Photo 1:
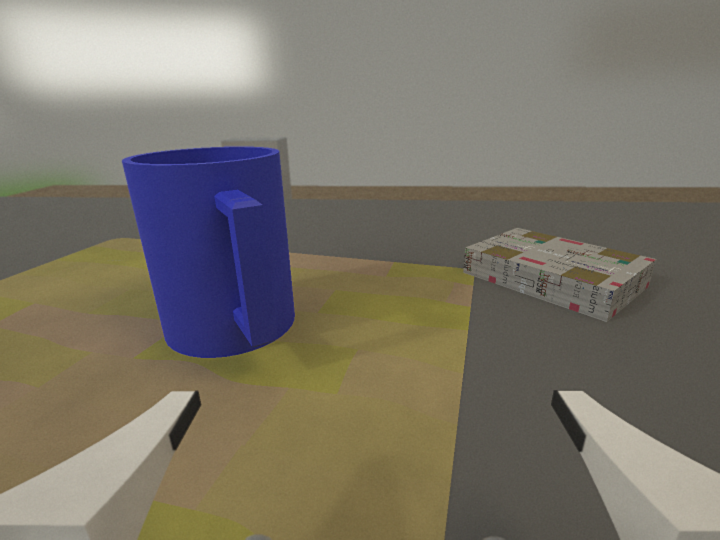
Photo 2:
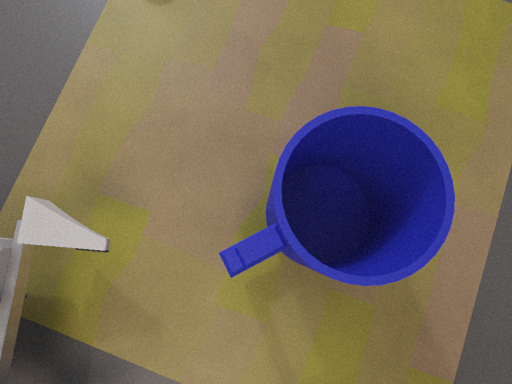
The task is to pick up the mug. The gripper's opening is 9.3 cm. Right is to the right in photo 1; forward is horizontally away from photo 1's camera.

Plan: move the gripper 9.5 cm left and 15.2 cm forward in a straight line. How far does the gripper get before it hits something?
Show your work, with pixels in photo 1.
Path of the gripper's tip: [373, 397] to [211, 232]
Height above the table: 4.6 cm to 4.6 cm
After 11.5 cm, a finger hits the mug at [149, 269].
Answer: About 11.5 cm
